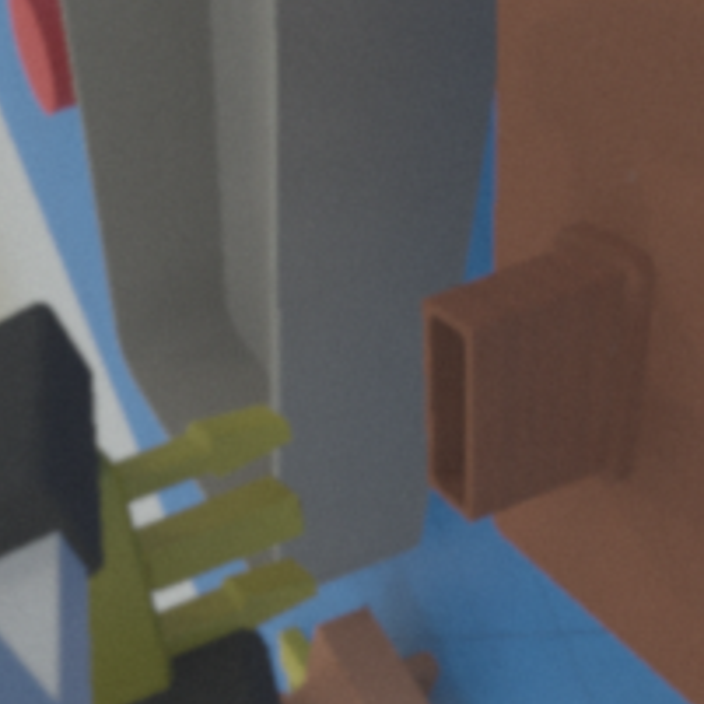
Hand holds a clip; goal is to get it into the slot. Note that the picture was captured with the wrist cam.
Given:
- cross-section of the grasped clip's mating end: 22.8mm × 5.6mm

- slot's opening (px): (448, 415)
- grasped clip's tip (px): (291, 502)
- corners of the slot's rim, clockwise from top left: (428, 310), (466, 336), (466, 511), (433, 482)
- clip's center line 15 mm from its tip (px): (155, 556)
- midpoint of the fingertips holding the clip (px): (65, 542)
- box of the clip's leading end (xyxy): [262, 402, 319, 597]
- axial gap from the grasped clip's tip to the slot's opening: 0.025 m
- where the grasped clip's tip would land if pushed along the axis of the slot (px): (511, 416)
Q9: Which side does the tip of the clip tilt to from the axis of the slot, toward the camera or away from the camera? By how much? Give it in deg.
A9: away, 3°
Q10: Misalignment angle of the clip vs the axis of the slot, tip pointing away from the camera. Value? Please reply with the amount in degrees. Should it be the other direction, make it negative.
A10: 3
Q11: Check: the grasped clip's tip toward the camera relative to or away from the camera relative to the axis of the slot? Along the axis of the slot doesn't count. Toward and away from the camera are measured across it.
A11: toward
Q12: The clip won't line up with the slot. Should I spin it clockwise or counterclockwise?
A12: Spin it 8° clockwise.
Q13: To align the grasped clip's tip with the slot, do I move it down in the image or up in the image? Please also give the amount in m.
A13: up, 0.003 m
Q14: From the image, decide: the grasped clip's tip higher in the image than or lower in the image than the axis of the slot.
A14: lower
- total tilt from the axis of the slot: 3°
